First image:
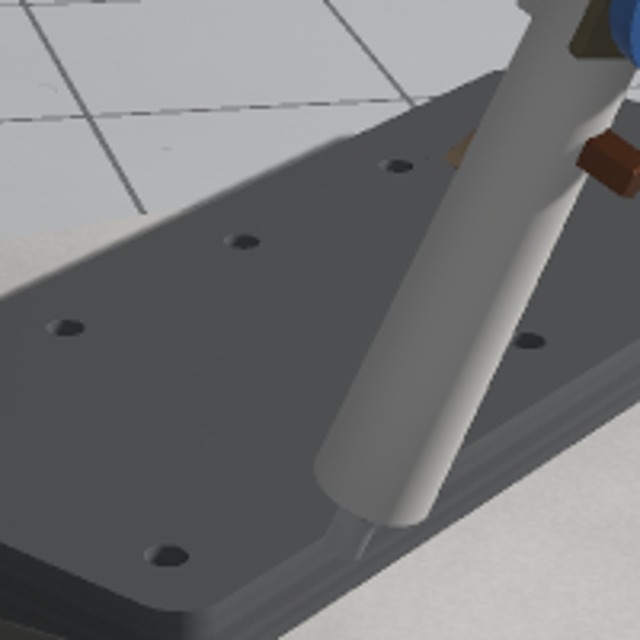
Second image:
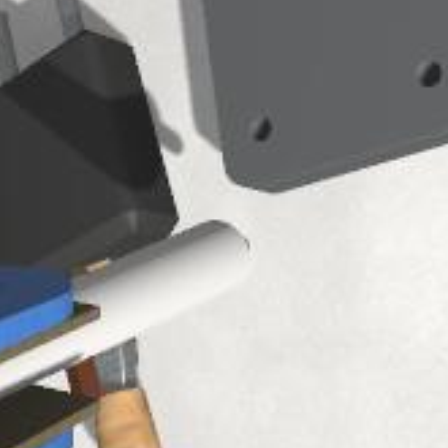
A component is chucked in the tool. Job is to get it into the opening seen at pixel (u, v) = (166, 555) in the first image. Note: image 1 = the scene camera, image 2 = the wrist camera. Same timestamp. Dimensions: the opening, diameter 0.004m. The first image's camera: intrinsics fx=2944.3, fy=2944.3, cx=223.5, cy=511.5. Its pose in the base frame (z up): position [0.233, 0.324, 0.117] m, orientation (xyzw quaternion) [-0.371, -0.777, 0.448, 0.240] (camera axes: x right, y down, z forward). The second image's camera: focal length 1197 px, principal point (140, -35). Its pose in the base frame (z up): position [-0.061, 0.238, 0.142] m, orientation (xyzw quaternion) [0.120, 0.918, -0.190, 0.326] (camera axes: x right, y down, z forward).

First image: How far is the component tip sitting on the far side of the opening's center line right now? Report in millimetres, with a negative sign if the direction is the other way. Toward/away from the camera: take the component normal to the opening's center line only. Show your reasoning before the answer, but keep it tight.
The first image: leading end at (342, 548), opening at (166, 555)
The second image: leading end at (240, 246), opening at (260, 129)
Let g be the gap along the axis, d the offset away from the first image's camera, and s the offset to the right in the first image
s ≈ 15.9 mm
In the first image it looks 1.3 mm out along the axis: 0.87 g + 0.5 d - 0.02 s = 1.3
In the second image it looks 18.2 mm across the axis (down is positive): -0.91 d + 0.42 s = 18.2
Solving: g = 9.1 mm, d = -12.7 mm
So: -12.7

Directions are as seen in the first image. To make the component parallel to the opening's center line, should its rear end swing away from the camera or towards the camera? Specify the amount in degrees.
away, 7°

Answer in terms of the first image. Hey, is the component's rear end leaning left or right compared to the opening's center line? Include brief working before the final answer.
Leading end at (342, 548)
50 mm back along its center line: (569, 74)
If it were straight, that would be at (380, 6)
The difference has a component of 189.2 px right
At about 12.6 px/mm, that's 189.2 / 12.6 = 15.0 mm
Its rear end leans asin(15.0 / 50) = 17° that way, so its leading end points left
So: right

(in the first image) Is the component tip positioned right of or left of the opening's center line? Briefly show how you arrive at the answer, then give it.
Leading end at (342, 548), opening at (166, 555)
Gap along the axis ≈ 9.0 mm
Pushed straight in, it lands at (336, 635)
Its miss has a component of 173.5 px right
Scale that way ≈ 10.9 px/mm
Offset = 173.5 / 10.9 = 15.9 mm
So: right

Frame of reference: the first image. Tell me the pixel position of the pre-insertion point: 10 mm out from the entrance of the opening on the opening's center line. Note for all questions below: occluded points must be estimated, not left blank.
(170, 461)

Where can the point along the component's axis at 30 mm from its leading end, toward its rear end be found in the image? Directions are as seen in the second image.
(138, 291)

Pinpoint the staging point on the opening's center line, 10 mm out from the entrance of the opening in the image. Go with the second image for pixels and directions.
(225, 118)

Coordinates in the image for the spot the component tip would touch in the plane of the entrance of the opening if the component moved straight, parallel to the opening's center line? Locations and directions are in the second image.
(273, 252)

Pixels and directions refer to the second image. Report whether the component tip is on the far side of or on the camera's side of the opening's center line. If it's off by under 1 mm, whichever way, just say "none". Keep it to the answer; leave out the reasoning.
camera's side
